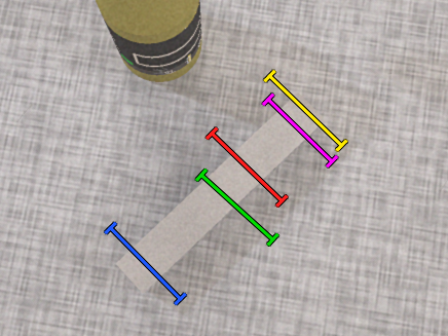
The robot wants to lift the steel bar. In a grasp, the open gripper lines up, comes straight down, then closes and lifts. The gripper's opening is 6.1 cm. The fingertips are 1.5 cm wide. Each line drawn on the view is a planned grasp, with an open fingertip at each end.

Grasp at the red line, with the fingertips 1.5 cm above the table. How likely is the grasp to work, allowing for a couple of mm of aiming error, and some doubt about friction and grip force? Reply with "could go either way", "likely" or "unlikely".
likely
